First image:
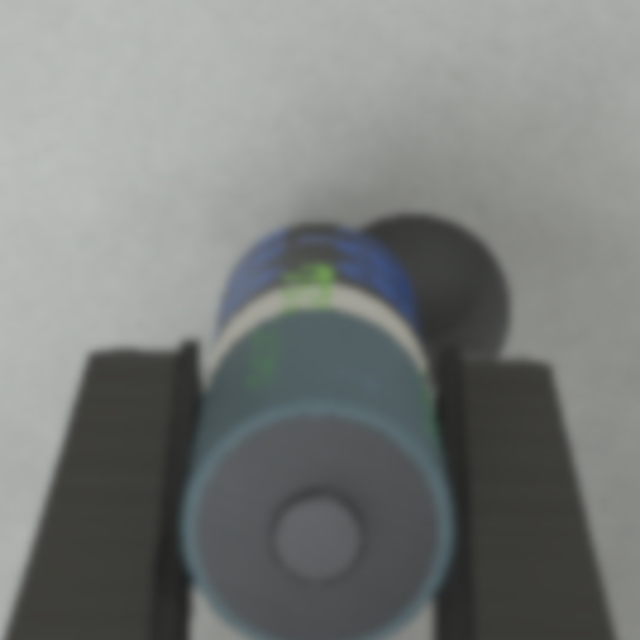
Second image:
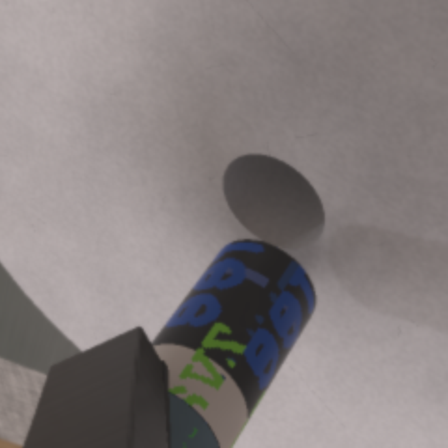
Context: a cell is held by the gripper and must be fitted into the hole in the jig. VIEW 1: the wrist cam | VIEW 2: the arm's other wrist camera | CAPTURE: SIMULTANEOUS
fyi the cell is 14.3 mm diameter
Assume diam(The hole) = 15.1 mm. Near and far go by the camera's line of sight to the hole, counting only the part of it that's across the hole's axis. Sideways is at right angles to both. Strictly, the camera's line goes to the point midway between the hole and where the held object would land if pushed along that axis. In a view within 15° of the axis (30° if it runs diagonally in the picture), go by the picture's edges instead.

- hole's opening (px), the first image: (412, 311)
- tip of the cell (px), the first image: (316, 316)
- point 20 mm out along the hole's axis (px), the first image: (422, 350)
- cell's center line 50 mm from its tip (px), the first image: (317, 532)
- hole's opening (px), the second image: (272, 202)
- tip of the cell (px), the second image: (265, 283)
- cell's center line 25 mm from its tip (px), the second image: (175, 416)
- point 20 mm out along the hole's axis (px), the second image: (194, 296)
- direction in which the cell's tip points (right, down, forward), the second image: [0.49, -0.47, 0.73]
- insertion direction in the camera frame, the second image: [0.55, -0.50, 0.67]
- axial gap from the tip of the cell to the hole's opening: 8 mm
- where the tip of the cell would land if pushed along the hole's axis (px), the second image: (293, 247)
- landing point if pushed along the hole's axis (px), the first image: (317, 302)

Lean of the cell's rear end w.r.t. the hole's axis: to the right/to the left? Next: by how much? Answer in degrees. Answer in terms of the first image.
0 degrees

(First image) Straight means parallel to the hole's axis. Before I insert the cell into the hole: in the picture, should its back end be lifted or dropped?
Lifted

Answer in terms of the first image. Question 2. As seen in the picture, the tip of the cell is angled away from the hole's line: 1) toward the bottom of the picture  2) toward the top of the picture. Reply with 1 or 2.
2

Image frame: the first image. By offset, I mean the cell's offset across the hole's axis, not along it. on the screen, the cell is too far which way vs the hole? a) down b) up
b

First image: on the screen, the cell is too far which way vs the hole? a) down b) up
b

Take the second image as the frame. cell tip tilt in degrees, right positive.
-2
